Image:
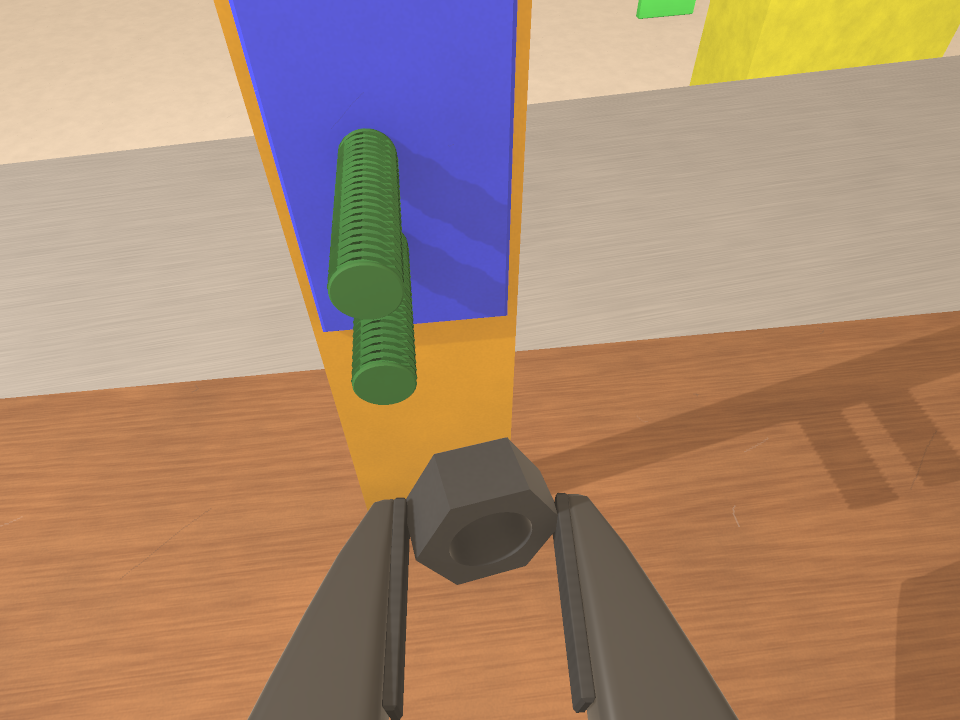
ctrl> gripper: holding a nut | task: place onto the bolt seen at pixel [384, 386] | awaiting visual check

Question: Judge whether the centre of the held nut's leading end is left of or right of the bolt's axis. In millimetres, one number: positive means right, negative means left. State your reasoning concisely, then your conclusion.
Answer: Leading end at (472, 485), bolt at (384, 386)
Gap along the axis ≈ 22.2 mm
Pushed straight on, it lands at (458, 378)
Its miss has a component of 74.4 px right
Scale that way ≈ 5.57 px/mm
Offset = 74.4 / 5.57 = 13.4 mm
Final answer: +13.4
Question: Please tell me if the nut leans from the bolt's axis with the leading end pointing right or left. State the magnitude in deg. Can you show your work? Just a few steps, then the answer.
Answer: Leading end at (472, 485)
10 mm back along its center line: (490, 538)
If it were straight, that would be at (480, 545)
The difference has a component of 10.9 px right
At about 6.89 px/mm, that's 10.9 / 6.89 = 1.6 mm
Its back end leans asin(1.6 / 10) = 9° that way, so its leading end points left
Final answer: 9° left
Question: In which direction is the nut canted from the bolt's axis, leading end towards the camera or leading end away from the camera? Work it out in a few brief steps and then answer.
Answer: Leading end at (472, 485)
10 mm back along its center line: (490, 538)
If it were straight, that would be at (480, 545)
The difference has a component of 4.1 px towards the camera
At about 3.15 px/mm, that's 4.1 / 3.15 = 1.3 mm
Its back end leans asin(1.3 / 10) = 7° that way, so its leading end points away from the camera
Final answer: away
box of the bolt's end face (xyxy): [352, 364, 416, 406]
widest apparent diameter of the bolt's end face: 65 px
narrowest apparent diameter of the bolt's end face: 41 px
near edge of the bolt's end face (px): (381, 364)
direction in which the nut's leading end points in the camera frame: [-0.28, -0.62, 0.74]
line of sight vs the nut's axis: 53°
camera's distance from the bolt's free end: 10.9 cm
